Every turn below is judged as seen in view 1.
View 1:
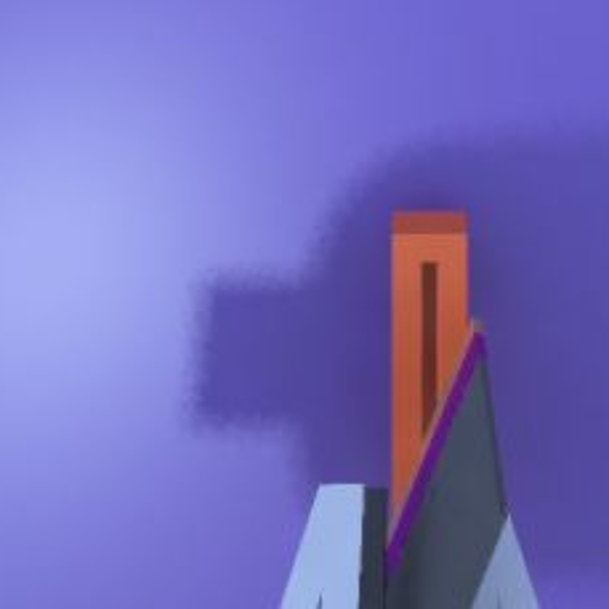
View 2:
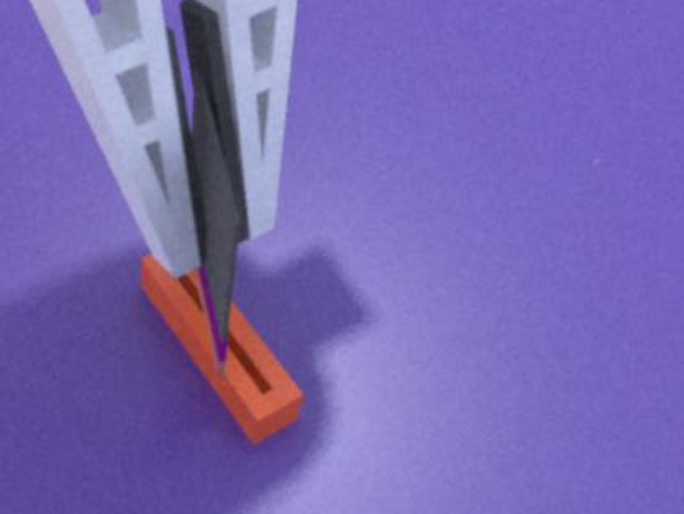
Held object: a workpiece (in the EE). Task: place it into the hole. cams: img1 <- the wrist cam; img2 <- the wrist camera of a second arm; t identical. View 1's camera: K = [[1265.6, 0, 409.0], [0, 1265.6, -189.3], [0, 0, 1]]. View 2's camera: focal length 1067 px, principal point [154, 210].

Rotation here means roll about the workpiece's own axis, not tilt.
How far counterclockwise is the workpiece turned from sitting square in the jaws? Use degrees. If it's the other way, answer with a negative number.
-22
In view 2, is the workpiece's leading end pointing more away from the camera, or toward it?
away
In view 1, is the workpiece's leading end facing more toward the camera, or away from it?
away
